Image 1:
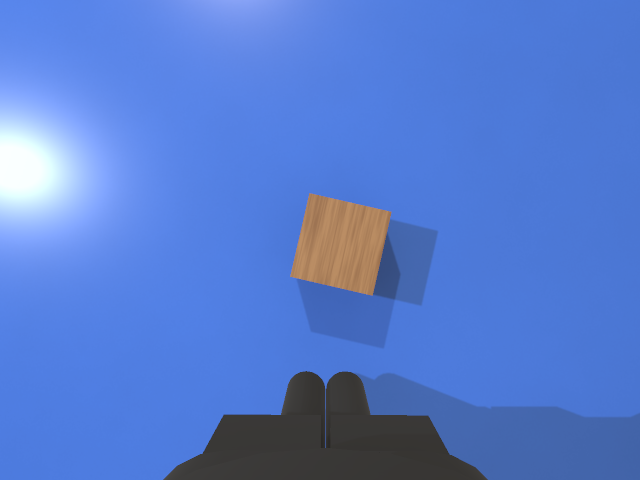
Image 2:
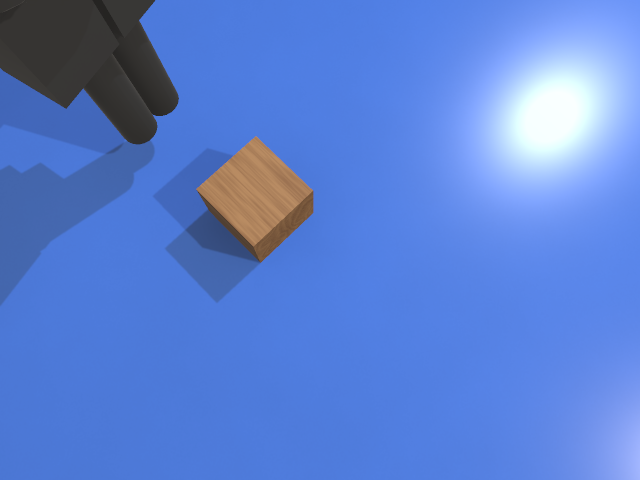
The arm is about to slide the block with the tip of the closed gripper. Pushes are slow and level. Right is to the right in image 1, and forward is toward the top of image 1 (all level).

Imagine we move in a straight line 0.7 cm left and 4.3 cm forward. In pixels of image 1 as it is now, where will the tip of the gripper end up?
(305, 262)

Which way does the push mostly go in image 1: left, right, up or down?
up

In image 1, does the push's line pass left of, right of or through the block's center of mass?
Left of it

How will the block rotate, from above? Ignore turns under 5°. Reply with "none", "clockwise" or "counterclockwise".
clockwise

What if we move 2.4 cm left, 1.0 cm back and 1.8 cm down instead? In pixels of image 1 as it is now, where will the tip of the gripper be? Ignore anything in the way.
(260, 402)

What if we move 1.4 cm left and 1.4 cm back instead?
(284, 430)

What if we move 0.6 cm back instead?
(325, 406)

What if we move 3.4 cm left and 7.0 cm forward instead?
(226, 185)

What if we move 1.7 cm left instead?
(274, 389)
